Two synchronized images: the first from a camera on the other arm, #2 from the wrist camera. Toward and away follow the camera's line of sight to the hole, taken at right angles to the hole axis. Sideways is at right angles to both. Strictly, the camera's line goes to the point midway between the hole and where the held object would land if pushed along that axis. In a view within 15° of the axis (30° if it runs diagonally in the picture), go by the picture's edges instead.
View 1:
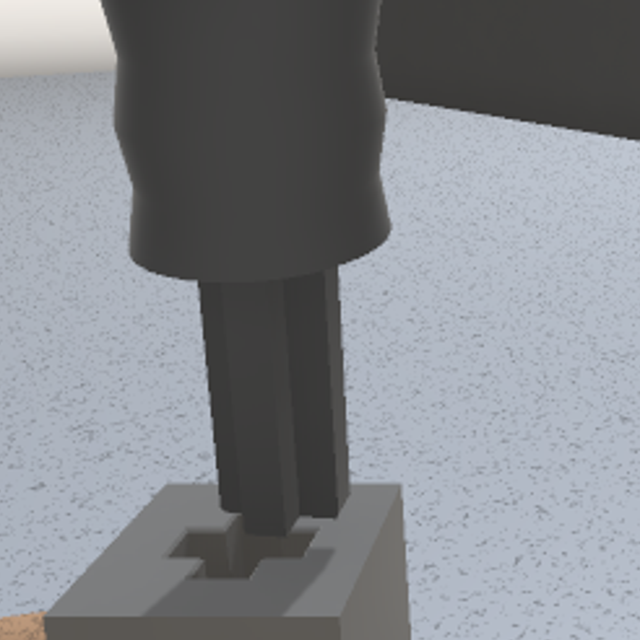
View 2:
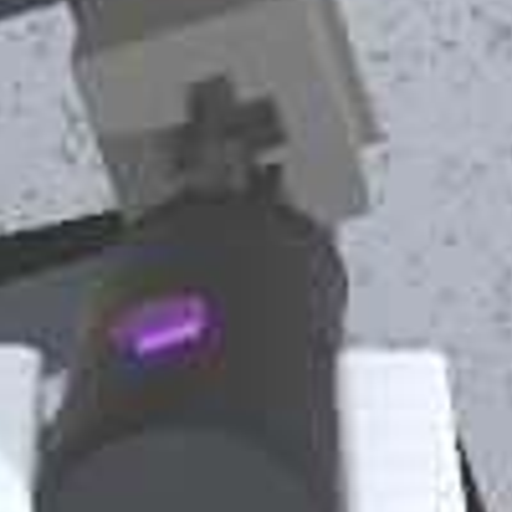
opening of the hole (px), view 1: (242, 542)
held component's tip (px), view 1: (286, 505)
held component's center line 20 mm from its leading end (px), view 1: (263, 206)
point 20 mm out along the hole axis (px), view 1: (210, 243)
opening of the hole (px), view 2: (220, 138)
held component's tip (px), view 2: (235, 189)
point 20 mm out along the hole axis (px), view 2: (219, 229)
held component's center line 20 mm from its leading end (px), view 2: (216, 306)
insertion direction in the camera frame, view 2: [0.06, -0.18, 0.98]
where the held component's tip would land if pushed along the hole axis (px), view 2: (235, 178)
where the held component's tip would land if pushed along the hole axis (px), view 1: (290, 542)

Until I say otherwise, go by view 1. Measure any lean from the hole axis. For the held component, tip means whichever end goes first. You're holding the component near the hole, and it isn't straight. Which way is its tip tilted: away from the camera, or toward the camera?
away

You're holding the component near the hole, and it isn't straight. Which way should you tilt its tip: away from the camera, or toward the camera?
toward

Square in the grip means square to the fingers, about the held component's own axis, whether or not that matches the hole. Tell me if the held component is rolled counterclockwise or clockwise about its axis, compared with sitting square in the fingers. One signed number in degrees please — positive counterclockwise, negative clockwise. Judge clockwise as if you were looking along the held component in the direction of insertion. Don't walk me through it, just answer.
16

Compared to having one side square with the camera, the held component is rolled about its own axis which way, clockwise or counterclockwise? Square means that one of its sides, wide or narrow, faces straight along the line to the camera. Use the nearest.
clockwise
